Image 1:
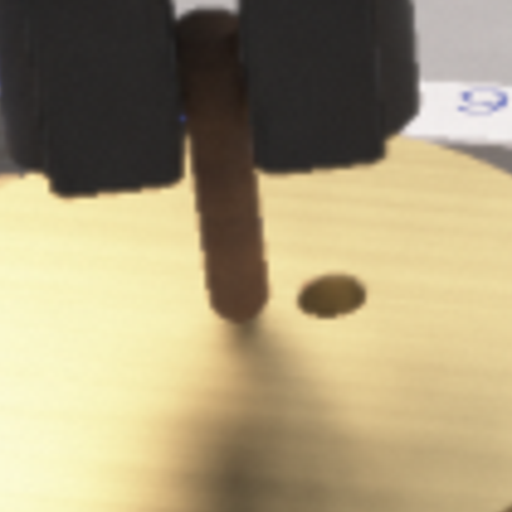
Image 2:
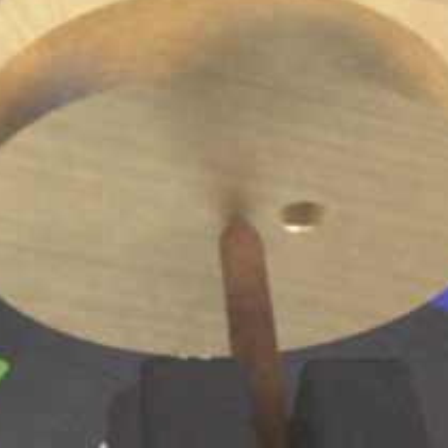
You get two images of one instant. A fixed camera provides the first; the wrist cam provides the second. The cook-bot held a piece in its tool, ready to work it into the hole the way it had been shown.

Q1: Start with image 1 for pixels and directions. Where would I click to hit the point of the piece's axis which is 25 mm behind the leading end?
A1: [210, 62]
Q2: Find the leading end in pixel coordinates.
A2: [241, 315]
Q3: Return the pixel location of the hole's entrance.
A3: [331, 295]
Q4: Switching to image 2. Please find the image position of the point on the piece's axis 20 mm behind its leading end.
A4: [263, 418]
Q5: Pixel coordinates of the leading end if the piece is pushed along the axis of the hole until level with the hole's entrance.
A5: [238, 223]
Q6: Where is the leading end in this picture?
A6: [238, 224]
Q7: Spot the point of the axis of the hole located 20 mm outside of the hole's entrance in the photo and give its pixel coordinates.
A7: [339, 410]
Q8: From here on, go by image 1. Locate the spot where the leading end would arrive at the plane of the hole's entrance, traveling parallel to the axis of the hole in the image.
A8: [241, 317]
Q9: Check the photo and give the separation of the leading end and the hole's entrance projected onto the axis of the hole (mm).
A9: 0 mm
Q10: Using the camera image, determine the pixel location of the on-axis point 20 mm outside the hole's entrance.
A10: [311, 96]
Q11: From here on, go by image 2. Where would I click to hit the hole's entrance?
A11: [302, 216]
